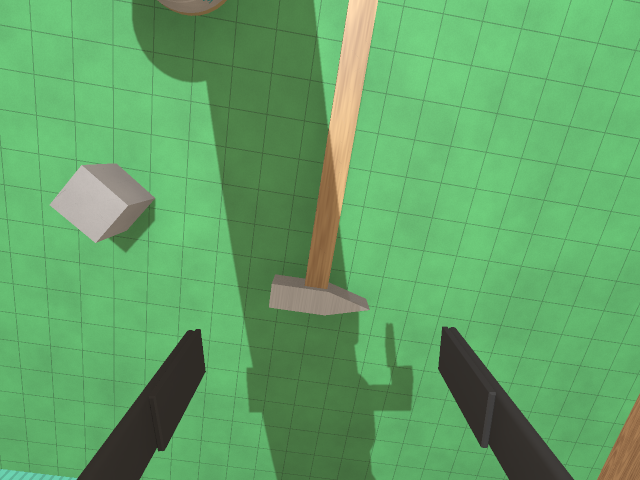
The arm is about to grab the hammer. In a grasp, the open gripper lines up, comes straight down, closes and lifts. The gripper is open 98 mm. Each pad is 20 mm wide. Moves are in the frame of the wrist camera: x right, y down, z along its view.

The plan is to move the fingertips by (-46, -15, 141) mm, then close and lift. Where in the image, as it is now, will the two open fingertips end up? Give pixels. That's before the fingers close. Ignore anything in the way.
(209, 275) and (324, 274)

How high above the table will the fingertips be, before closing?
10 mm

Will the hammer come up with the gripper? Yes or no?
No

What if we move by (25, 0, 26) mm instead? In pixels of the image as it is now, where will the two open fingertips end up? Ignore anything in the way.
(272, 332) and (470, 330)

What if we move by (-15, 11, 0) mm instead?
(166, 377) and (402, 374)

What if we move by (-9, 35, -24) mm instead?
(152, 476) and (439, 473)

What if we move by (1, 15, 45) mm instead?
(234, 349) and (410, 347)

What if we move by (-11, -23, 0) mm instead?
(178, 294) and (414, 291)
